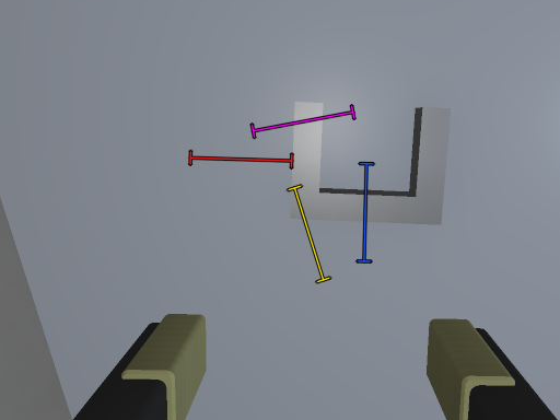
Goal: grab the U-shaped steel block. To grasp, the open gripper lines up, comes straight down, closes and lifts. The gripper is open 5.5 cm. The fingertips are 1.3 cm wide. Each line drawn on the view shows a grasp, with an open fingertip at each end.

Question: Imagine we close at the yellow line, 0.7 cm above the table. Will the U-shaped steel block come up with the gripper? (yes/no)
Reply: no
